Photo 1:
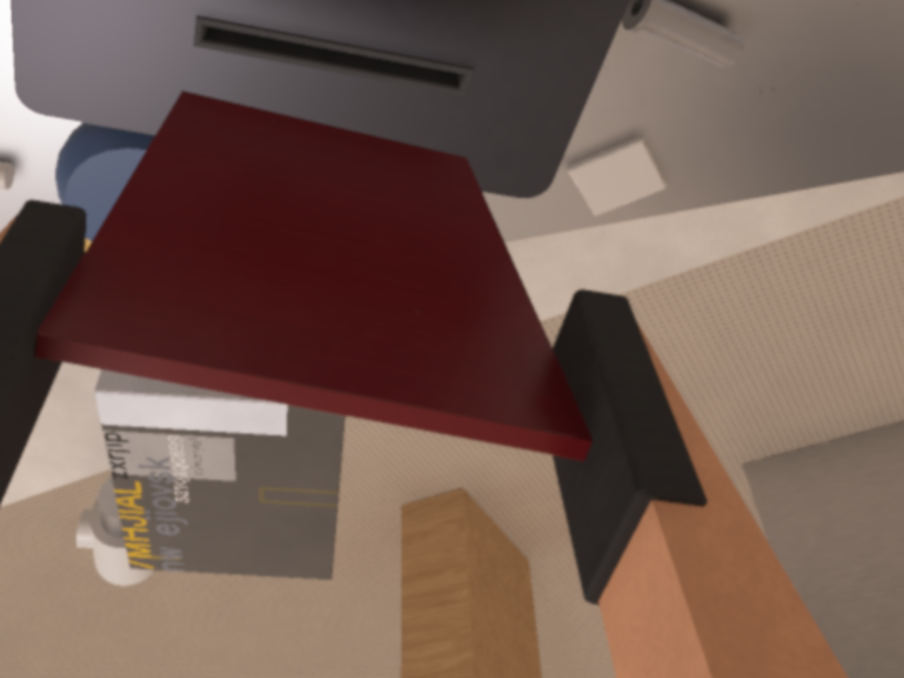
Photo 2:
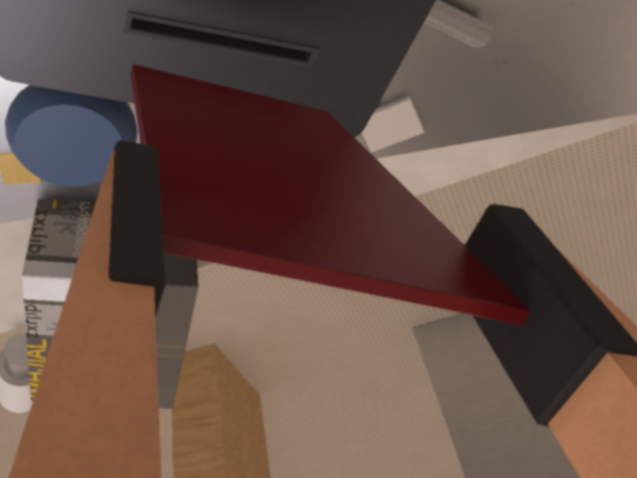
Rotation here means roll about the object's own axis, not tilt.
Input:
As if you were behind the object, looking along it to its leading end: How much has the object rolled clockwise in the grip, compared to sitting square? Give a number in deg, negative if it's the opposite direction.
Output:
+3
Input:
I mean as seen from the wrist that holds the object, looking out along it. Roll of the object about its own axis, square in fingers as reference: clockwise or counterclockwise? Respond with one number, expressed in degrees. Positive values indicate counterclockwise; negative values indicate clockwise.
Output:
-3
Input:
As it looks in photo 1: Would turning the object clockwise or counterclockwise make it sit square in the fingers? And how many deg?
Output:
counterclockwise, 3 degrees
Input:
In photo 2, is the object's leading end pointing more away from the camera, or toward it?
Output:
away
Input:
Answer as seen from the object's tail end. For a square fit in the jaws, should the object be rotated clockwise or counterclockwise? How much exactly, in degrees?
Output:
counterclockwise, 3 degrees
